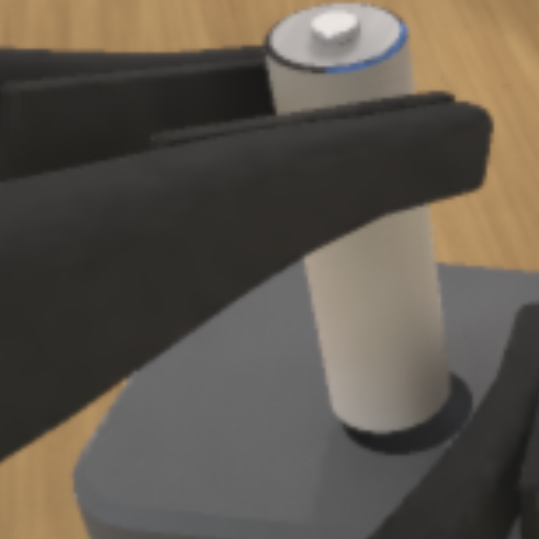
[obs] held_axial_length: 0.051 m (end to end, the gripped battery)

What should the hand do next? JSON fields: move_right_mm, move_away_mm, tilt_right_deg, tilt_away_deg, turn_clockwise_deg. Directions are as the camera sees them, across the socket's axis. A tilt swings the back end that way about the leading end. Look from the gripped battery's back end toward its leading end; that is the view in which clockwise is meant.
{"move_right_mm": 1.6, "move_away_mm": -0.8, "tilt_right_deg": 0, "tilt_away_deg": 0, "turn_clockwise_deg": 0}
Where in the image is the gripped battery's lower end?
(391, 392)
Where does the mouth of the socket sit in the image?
(407, 408)
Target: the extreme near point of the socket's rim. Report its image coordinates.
(414, 453)
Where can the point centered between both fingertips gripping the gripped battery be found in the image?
(379, 114)
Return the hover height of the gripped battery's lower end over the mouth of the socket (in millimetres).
2.3 mm
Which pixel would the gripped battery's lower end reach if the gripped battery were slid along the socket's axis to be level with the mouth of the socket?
(393, 406)
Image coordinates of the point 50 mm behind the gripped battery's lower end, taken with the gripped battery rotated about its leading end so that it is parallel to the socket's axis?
(336, 33)
